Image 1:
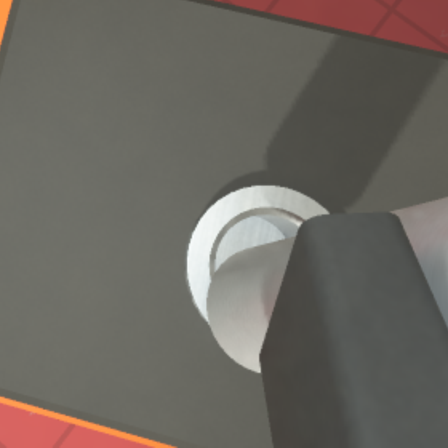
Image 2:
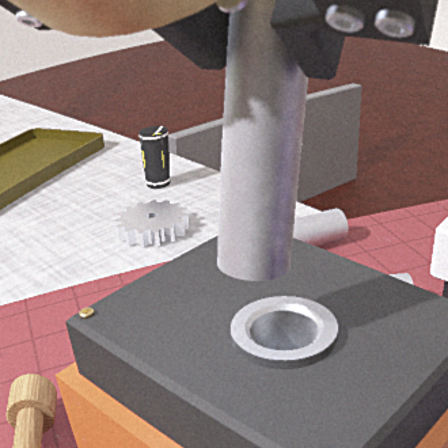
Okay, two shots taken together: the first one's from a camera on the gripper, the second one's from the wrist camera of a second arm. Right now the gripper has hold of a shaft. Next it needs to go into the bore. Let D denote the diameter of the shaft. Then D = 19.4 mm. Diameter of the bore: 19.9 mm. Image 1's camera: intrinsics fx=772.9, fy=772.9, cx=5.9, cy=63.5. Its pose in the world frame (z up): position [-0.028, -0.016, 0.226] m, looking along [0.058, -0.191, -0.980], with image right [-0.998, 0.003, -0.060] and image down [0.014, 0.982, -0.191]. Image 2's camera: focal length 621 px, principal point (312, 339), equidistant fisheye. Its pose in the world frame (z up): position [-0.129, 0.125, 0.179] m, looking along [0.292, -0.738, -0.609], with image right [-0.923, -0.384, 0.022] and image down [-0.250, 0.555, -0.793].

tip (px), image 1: (267, 309)
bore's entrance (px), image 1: (270, 268)
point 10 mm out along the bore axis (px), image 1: (286, 272)
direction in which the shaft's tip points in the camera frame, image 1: [0.02, 0.30, 0.95]
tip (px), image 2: (253, 264)
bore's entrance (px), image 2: (284, 325)
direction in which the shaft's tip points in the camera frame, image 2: [-0.10, 0.84, 0.53]
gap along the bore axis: 21.6 mm
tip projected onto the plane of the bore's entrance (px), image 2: (256, 329)
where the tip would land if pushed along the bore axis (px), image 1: (236, 295)
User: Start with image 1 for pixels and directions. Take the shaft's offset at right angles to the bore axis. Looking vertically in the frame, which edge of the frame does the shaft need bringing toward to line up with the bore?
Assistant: The top edge
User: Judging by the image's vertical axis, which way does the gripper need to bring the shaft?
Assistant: Up
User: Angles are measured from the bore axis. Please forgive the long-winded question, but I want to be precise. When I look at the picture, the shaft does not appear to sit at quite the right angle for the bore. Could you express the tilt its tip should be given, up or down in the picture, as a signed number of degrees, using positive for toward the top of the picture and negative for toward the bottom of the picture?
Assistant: +6°
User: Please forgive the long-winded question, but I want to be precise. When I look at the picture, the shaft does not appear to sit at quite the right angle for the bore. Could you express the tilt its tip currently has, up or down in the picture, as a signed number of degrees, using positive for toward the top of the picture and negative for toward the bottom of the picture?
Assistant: -6°
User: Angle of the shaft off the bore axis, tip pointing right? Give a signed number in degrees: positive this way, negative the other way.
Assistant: -2
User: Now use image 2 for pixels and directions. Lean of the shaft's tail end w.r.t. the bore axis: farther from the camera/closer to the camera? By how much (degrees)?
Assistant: 5° farther
